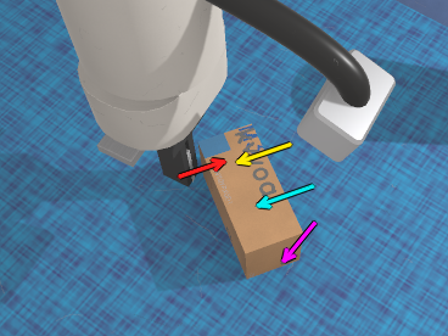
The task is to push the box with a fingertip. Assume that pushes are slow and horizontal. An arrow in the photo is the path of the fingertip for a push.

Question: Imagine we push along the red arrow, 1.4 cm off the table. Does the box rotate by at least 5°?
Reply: Yes
